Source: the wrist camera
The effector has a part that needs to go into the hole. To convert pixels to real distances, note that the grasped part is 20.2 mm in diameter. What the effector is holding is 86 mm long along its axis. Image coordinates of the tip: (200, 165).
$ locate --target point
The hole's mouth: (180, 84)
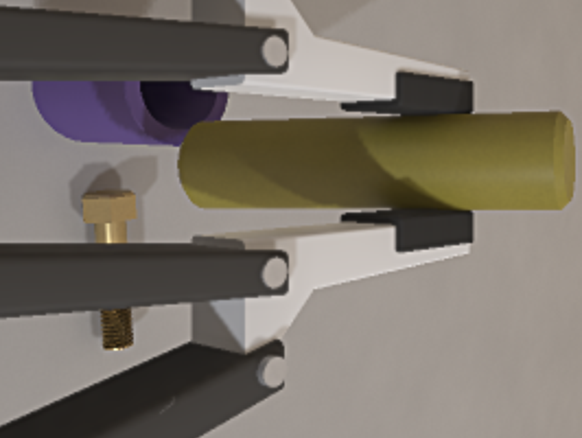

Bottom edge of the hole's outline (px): (180, 130)
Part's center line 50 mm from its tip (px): (404, 162)
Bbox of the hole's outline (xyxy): [139, 38, 217, 130]
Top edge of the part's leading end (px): (199, 128)
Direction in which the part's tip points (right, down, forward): [-0.97, 0.01, 0.26]
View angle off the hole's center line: 37°
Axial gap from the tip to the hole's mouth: 9.5 mm
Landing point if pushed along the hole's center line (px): (173, 163)

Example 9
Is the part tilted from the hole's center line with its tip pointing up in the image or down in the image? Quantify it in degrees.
Down, 2°

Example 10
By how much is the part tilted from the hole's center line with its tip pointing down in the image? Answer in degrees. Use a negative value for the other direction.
2

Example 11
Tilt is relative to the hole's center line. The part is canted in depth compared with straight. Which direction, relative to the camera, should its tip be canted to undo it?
Away from the camera

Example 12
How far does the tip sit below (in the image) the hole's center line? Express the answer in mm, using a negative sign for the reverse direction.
18.8

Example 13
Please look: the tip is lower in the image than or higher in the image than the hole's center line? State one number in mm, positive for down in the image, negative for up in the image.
18.8
